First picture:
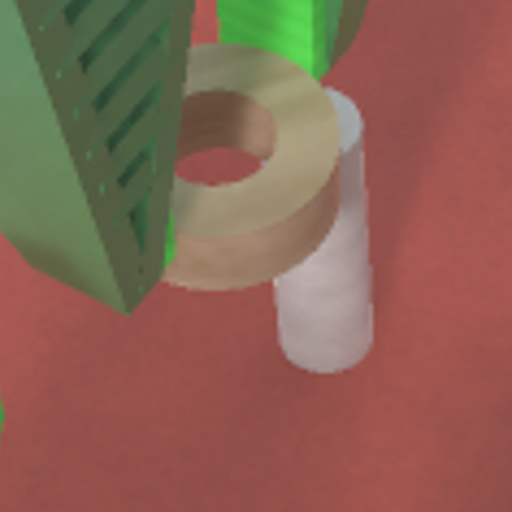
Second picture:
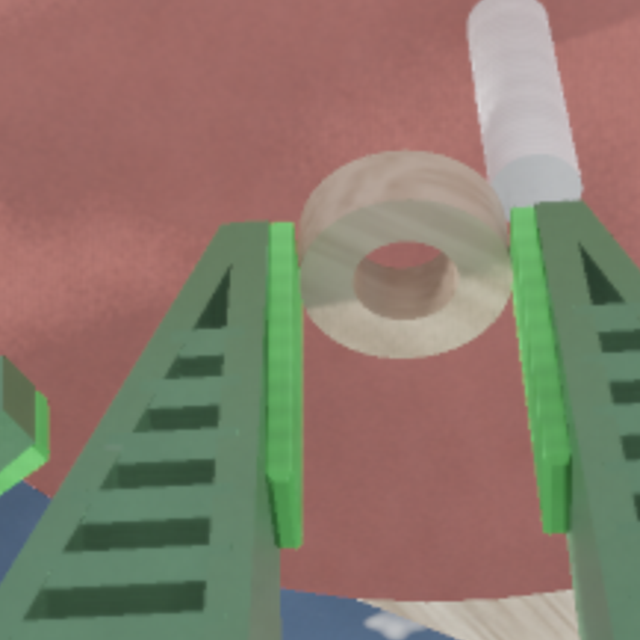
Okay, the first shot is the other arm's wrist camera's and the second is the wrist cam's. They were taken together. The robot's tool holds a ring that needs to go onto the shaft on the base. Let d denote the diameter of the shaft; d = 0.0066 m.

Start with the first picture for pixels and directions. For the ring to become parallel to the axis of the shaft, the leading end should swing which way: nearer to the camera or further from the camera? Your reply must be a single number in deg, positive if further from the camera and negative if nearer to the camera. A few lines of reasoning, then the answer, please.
If it were straight, the ring would be seen about 40° from end-on
It's seen about 38° from end-on
Its tail end leans 40 - 38 = 2° nearer to the camera, so its leading end points further from the camera
Final answer: -2
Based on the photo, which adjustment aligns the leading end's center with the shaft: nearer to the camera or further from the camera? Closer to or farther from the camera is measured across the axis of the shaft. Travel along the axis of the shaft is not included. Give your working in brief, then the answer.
The first picture: leading end at (220, 194), shaft at (309, 125)
The second picture: leading end at (402, 229), shaft at (536, 191)
Let g be the gap along the axis, d the offset away from the first picture's camera, and s the offset to the right in the first picture
s ≈ -6.0 mm
In the first picture it looks -3.8 mm out along the axis: 0.66 g + 0.75 d + 0.02 s = -3.8
In the second picture it looks 1.0 mm out along the axis: 0.61 g - 0.4 d + 0.69 s = 1.0
Solving: g = 3.3 mm, d = -7.8 mm
Final answer: further
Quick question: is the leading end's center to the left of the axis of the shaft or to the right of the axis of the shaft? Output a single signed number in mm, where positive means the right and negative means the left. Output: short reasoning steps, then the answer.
Leading end at (220, 194), shaft at (309, 125)
Gap along the axis ≈ 3.4 mm
Pushed straight on, it lands at (224, 229)
Its miss has a component of 95.6 px to the left
Scale that way ≈ 15.98 px/mm
Offset = 95.6 / 15.98 = 6.0 mm
Final answer: -6.0
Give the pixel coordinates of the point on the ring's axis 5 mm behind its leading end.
(215, 142)
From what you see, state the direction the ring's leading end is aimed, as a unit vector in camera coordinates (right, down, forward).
[-0.01, 0.60, 0.80]
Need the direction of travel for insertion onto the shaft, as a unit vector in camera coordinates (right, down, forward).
[0.02, 0.62, 0.78]
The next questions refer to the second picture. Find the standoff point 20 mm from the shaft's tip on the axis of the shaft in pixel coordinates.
(568, 380)
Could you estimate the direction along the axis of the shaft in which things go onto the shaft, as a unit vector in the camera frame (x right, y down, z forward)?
[0.00, -0.60, 0.80]
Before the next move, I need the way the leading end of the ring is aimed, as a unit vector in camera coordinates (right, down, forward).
[0.01, -0.64, 0.77]
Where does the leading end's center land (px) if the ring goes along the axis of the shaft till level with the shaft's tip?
(399, 200)
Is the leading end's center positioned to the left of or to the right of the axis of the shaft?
left
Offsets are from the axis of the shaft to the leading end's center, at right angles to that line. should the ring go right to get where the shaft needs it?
yes
